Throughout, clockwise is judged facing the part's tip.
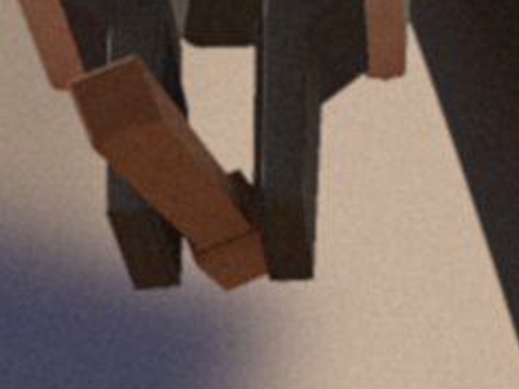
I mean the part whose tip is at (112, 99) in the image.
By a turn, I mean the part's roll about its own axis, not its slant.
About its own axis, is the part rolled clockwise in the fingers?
no
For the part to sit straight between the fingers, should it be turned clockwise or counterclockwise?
clockwise
